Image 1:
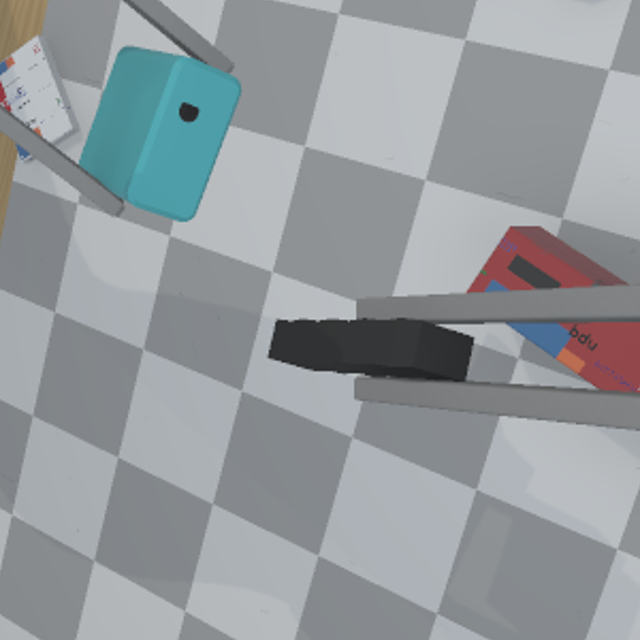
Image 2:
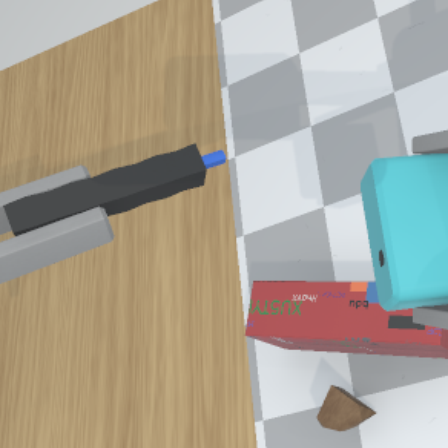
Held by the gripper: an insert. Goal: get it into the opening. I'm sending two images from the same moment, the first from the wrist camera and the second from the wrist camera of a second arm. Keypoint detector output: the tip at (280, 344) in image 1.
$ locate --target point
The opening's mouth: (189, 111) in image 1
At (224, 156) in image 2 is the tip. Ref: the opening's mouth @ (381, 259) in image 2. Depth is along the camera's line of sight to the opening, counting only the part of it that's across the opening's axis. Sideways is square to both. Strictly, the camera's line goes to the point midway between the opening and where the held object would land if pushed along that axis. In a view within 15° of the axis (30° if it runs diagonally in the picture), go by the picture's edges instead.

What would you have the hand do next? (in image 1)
Swing the insert's tail end 16° toward the bottom of the picture and 8° further from the camera, pivoting on its tip. Move the insert 30.0 mm toward the top of the picture and 24.0 mm nearer to the camera. Then guide it straight in.
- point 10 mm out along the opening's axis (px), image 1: (210, 118)
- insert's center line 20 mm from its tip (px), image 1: (337, 347)
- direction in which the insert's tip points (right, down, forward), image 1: [-0.43, 0.02, 0.90]
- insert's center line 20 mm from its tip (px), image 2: (140, 184)
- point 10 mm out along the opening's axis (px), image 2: (332, 264)
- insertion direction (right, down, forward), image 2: [0.98, -0.10, 0.16]
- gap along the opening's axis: 28.0 mm
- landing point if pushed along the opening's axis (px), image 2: (342, 147)
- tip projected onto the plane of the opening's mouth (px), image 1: (216, 300)
